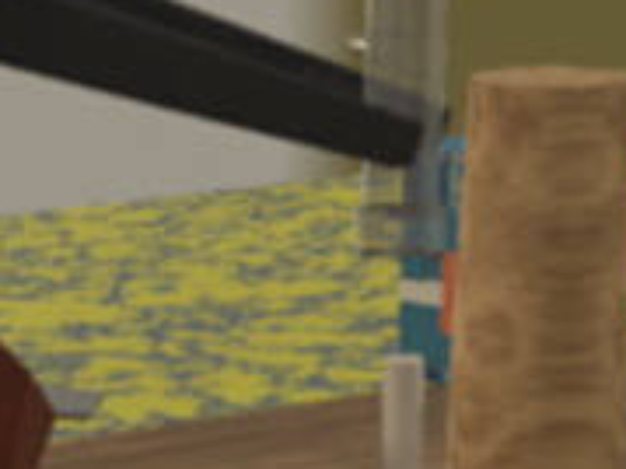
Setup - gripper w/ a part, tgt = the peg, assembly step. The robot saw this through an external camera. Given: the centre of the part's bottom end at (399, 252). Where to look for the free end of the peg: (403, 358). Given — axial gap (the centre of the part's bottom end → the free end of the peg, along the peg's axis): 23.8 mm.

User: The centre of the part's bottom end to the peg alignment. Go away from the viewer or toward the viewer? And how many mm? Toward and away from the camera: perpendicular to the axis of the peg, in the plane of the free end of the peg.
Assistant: Hard to tell from this view: somewhere between 2.0 mm toward and 14.0 mm away. I'd look again from closer, or from another side.
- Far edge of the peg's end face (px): (404, 354)
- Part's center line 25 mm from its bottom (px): (402, 138)
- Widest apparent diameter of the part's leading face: 90 px
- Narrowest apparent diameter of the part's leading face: 11 px
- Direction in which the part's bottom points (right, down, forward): [0.01, 0.97, 0.26]
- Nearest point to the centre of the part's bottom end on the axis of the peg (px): (406, 252)
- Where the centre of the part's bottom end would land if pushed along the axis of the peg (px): (396, 359)
